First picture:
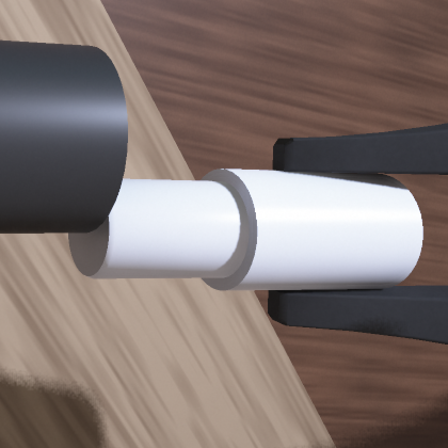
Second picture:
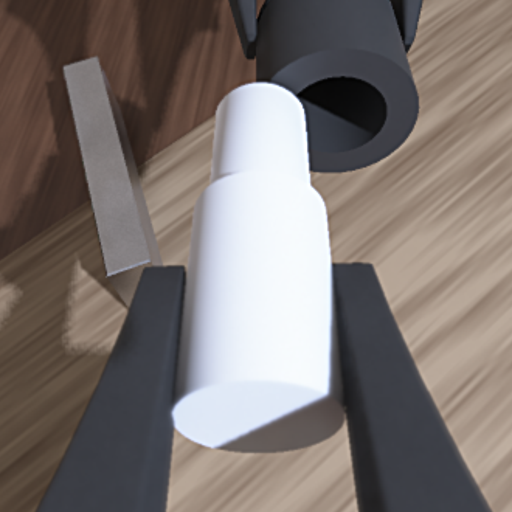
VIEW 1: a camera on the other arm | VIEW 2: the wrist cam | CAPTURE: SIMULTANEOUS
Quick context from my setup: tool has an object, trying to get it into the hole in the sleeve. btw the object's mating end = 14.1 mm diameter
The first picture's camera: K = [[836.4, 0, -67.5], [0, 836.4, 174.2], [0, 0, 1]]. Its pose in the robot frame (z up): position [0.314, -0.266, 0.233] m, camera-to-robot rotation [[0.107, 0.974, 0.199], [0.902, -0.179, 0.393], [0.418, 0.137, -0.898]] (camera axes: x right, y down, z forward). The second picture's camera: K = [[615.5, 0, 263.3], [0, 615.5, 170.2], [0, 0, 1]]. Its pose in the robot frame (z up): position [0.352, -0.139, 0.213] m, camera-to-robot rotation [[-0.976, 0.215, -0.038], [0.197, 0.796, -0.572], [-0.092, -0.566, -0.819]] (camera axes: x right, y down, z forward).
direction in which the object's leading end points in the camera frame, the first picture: [-0.97, -0.02, -0.25]

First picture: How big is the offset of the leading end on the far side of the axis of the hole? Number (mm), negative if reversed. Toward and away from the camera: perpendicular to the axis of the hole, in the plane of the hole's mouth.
-0.2
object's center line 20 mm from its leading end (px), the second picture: (259, 212)
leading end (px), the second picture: (260, 116)
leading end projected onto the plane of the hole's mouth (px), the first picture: (82, 228)

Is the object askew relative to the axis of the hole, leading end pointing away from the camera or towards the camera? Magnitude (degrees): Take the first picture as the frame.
0.7° away
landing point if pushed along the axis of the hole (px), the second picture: (260, 113)
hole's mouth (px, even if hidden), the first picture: (82, 139)
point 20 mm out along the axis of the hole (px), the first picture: (208, 143)
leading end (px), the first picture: (87, 228)

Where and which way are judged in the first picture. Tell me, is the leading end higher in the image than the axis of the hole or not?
no

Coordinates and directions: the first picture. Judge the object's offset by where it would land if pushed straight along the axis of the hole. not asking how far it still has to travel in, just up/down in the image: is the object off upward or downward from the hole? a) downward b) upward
a
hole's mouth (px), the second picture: (337, 116)
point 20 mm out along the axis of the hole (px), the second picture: (350, 211)
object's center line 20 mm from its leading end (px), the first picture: (213, 229)
